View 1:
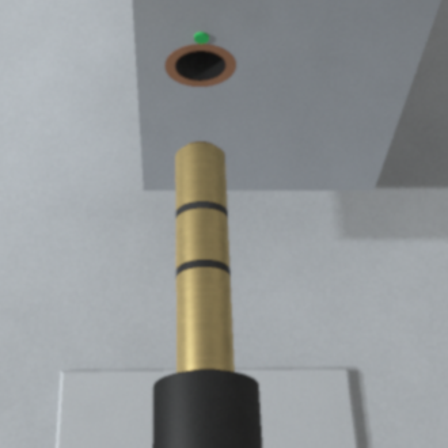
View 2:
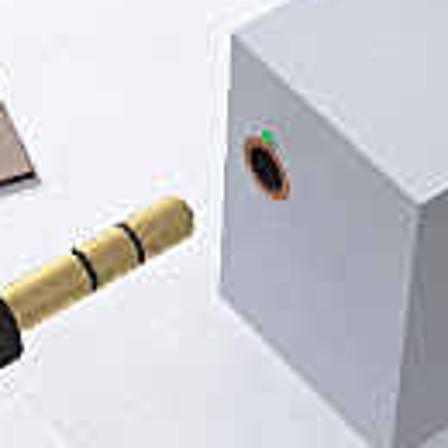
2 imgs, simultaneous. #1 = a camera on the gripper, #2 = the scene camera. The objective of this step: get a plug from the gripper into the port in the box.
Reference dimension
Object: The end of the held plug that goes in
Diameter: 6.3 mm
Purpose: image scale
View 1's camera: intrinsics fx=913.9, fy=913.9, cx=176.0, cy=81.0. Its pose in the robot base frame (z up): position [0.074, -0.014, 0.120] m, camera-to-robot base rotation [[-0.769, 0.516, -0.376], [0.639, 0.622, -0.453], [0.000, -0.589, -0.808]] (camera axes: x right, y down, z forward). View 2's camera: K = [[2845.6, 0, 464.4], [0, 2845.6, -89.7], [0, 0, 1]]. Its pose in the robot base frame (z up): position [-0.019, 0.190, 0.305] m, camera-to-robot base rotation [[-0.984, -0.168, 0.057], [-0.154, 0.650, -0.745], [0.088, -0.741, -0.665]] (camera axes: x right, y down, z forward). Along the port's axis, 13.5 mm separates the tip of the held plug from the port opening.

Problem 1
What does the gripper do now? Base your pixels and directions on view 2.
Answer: It's lined up and straight, so slide it straight in.
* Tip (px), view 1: (200, 150)
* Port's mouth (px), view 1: (200, 65)
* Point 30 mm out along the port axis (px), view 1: (204, 271)
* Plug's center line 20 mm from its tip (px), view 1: (203, 299)
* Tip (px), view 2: (185, 212)
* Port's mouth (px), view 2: (266, 168)
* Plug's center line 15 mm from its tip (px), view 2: (93, 264)
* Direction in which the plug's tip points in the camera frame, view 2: [0.74, -0.40, 0.54]
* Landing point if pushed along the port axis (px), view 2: (265, 167)
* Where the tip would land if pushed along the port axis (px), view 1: (198, 65)
